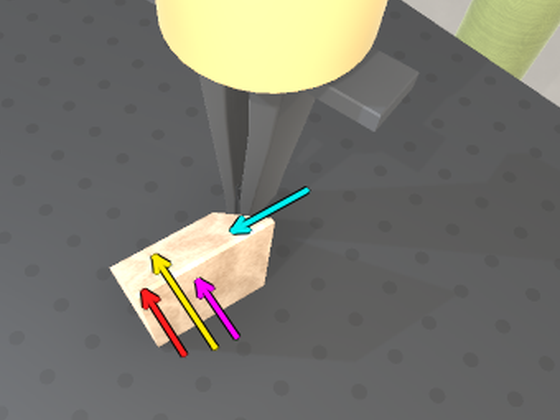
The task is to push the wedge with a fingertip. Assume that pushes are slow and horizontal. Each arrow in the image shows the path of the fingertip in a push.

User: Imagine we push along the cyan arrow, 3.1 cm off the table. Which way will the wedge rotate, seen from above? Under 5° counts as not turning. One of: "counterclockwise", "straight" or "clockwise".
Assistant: straight
